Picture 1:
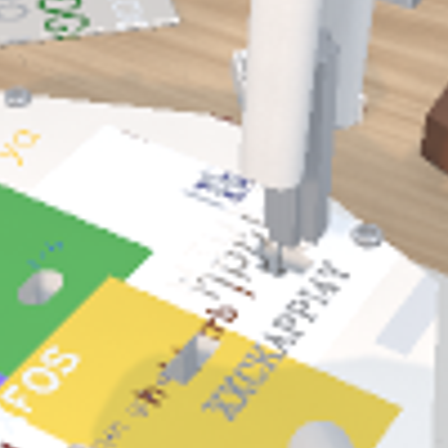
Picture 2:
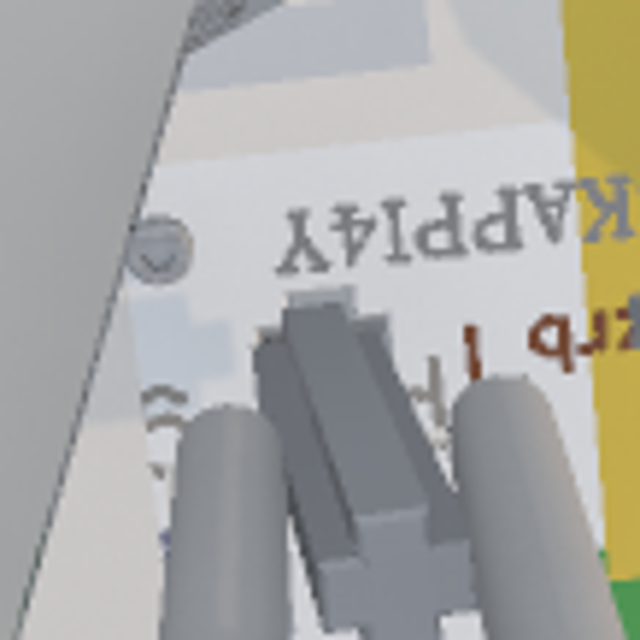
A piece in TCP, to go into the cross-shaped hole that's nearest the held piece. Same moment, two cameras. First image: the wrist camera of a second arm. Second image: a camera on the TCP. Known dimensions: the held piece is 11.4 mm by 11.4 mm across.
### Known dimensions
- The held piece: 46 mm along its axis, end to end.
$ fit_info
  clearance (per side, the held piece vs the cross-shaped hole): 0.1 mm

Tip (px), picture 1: (295, 228)
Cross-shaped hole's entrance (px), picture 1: (282, 254)
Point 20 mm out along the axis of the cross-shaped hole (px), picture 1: (290, 176)
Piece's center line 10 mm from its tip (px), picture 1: (296, 192)
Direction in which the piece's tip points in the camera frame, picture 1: [0.10, 0.68, 0.73]
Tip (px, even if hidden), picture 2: (316, 364)
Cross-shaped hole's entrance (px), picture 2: (324, 354)
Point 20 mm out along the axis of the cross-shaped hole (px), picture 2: (329, 438)
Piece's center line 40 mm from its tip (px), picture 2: (387, 554)
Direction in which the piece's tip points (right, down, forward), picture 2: [-0.11, -0.23, 0.97]
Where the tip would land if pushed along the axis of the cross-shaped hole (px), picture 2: (314, 336)
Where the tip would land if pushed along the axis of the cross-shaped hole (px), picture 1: (292, 256)
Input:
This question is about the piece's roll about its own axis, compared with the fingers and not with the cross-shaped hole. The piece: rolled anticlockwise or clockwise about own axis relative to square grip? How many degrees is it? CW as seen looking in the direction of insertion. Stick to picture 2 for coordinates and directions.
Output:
Clockwise, 0.2°
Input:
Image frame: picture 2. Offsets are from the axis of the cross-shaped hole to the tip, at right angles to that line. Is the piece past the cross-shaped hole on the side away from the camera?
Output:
No
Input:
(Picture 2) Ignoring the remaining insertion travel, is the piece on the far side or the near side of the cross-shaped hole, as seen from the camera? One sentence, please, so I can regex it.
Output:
It is on the near side.
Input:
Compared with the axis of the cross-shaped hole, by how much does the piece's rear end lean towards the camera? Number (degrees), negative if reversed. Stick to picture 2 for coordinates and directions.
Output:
0.0
